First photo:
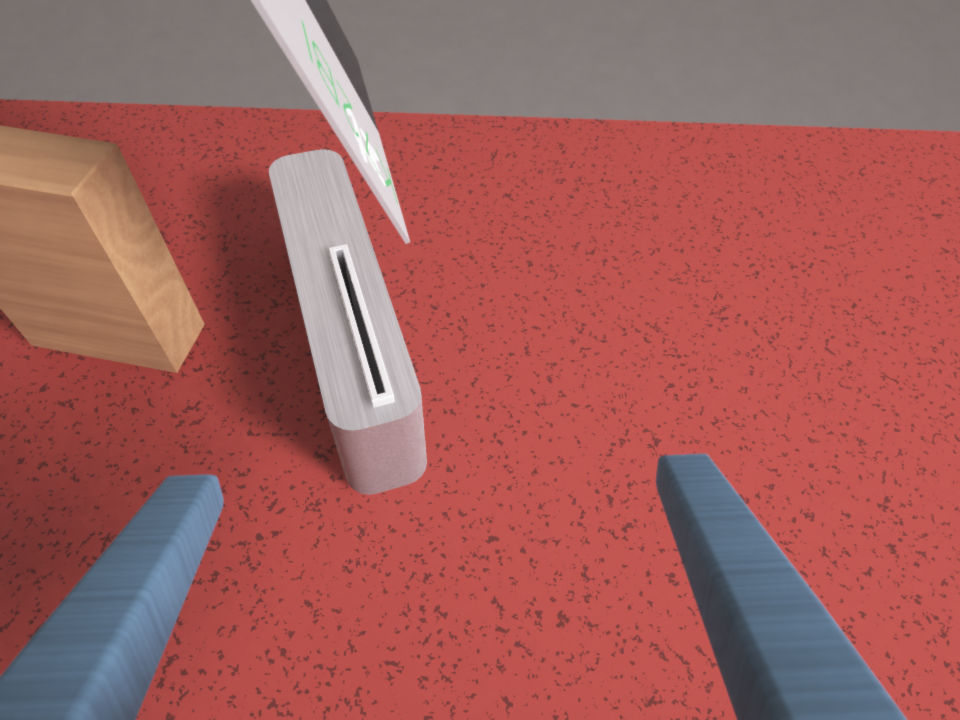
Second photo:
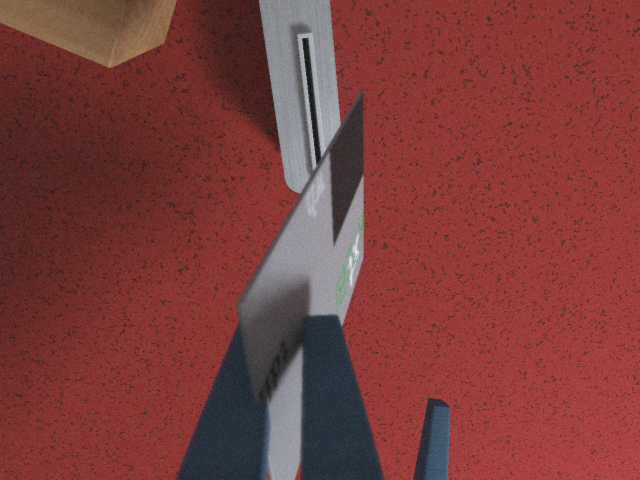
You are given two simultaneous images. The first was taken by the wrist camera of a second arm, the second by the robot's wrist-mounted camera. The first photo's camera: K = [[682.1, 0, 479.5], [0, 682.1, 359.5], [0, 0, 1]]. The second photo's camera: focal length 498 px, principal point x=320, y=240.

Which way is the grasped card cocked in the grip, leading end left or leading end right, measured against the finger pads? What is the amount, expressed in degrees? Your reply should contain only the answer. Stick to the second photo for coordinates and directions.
16 deg right
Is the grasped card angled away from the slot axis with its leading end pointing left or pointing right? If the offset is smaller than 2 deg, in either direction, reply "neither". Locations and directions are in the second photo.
Right
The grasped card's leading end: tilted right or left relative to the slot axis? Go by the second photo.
Right
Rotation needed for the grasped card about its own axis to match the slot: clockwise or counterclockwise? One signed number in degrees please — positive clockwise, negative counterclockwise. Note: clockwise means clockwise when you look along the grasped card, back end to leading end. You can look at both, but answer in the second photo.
-4
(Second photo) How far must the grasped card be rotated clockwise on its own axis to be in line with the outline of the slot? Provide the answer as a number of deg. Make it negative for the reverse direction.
-4
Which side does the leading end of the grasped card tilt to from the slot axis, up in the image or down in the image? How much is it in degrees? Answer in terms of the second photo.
8 deg up
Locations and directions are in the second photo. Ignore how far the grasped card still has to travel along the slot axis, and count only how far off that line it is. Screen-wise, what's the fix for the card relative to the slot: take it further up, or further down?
Take it further up on the screen.
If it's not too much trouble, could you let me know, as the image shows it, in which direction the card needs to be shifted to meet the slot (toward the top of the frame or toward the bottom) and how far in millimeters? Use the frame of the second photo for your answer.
Toward the top of the frame, 6.9 mm
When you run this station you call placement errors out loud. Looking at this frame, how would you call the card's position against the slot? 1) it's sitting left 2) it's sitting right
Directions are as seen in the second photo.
2
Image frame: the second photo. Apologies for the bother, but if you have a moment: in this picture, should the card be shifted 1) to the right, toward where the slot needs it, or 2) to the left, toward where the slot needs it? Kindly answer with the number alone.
2
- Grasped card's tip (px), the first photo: x=379, y=144
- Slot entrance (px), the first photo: x=358, y=315
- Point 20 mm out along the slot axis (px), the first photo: x=348, y=266
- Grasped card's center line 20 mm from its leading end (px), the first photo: x=338, y=70
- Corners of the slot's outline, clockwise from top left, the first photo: x=334, y=250, x=342, y=249, x=385, y=391, x=376, y=393
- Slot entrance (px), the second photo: x=313, y=112
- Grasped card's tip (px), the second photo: x=362, y=182
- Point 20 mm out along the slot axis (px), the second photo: x=316, y=124
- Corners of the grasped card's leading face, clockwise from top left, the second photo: x=360, y=96, x=363, y=96, x=363, y=253, x=361, y=252
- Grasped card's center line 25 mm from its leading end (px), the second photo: x=344, y=227
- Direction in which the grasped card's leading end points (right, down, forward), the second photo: [0.25, -0.55, 0.80]
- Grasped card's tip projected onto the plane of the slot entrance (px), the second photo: x=341, y=129
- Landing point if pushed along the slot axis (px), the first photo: x=400, y=328
